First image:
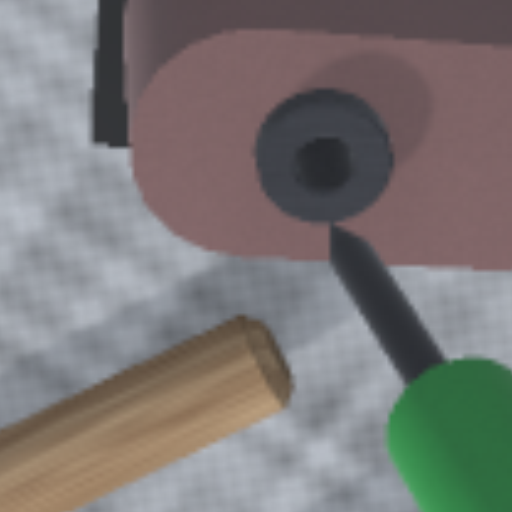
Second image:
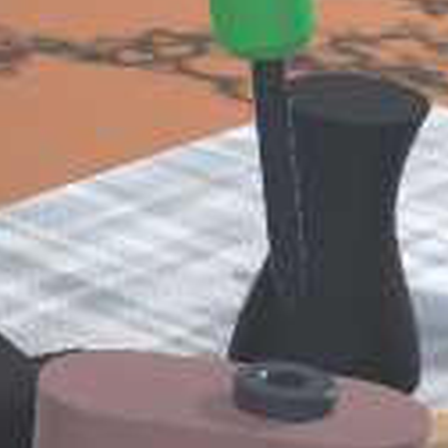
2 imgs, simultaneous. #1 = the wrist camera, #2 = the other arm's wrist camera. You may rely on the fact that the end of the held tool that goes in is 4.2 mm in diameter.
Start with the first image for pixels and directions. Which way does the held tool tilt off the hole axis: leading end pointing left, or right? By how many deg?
left, 10.9 degrees
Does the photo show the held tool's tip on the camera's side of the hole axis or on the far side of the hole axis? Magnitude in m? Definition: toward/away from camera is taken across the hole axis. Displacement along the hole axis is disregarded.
far side, 0.0024 m
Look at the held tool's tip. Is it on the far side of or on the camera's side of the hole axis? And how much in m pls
far side, 0.0024 m
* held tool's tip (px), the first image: (332,226)
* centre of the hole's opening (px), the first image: (325,165)
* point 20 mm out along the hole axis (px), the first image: (347,269)
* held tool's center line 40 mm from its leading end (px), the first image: (476,450)
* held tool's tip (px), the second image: (292,316)
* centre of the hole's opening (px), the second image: (285,378)
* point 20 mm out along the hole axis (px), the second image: (302,225)
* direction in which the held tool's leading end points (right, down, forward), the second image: [0.12, 0.94, 0.31]
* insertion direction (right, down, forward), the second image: [-0.08, 0.95, 0.31]
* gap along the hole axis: 0.0074 m
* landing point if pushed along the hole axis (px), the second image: (286,371)
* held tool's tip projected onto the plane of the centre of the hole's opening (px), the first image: (324,189)
